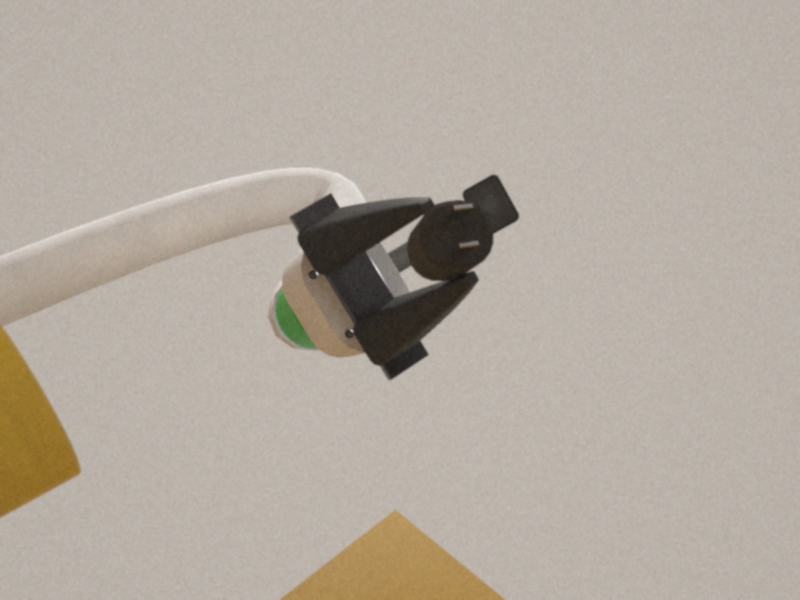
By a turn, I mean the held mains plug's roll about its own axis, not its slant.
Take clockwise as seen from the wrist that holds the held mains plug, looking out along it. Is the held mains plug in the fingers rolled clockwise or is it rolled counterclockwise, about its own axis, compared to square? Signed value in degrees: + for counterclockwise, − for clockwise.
24
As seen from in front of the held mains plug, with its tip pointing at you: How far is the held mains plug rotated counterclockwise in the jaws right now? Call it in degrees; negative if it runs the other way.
-24
